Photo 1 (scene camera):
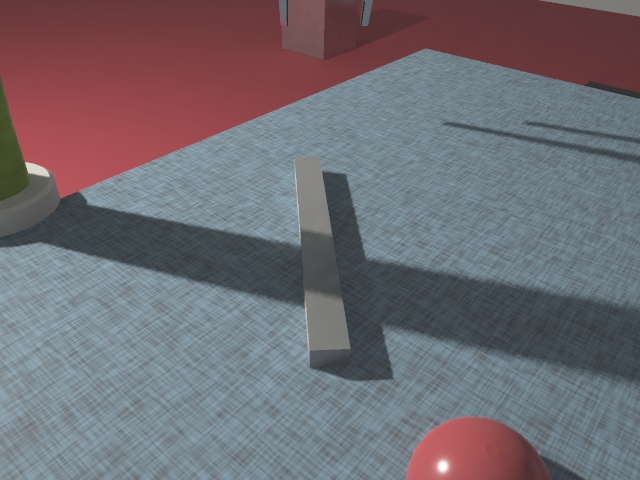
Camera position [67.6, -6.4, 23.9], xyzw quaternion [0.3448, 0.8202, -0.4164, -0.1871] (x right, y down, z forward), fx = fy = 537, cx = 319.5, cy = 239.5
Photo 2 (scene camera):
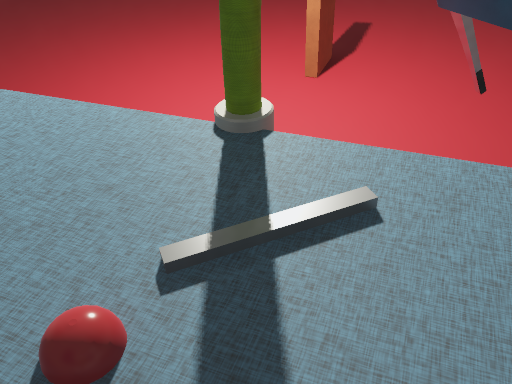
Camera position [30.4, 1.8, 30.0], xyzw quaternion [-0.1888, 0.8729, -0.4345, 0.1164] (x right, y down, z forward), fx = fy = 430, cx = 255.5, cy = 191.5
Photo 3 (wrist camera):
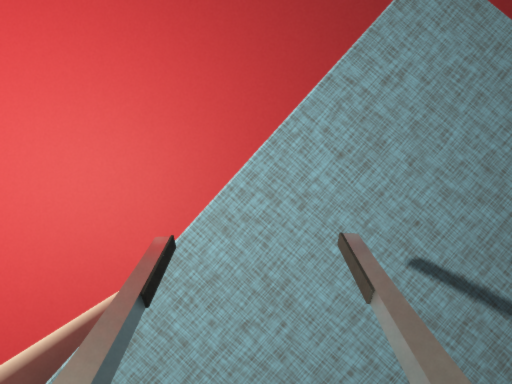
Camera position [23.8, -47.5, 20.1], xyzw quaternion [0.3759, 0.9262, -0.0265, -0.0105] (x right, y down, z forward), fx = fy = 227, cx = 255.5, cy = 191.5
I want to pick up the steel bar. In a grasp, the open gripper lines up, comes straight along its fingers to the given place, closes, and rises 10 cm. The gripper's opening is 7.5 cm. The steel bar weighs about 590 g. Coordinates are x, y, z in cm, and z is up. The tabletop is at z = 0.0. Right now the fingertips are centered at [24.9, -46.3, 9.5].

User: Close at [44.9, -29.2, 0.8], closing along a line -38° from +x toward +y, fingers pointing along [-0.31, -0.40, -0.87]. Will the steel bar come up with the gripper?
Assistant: Yes.
